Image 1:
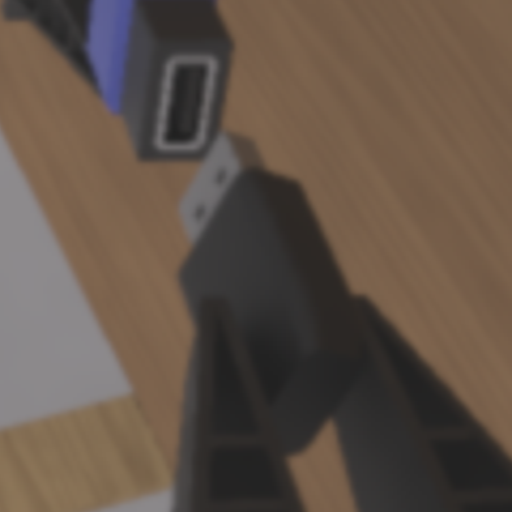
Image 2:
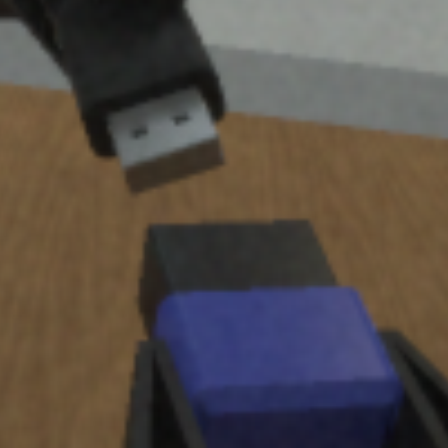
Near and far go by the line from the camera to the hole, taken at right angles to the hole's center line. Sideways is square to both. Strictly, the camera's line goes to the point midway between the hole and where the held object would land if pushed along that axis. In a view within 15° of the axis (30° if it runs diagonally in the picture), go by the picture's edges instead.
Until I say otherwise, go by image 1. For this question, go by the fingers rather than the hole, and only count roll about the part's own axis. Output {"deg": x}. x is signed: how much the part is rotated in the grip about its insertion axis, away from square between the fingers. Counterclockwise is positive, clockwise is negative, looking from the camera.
{"deg": -19.8}
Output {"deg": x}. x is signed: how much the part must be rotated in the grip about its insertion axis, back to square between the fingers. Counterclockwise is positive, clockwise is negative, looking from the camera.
{"deg": 19.8}
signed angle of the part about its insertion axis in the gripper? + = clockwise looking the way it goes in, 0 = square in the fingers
+19.8°
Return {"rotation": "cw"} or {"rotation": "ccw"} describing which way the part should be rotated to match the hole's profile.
{"rotation": "ccw"}
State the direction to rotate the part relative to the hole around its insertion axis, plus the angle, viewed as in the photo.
counterclockwise, 19.8°
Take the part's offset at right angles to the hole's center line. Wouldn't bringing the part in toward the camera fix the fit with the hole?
No
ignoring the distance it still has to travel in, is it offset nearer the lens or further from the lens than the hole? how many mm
nearer the lens, 2 mm
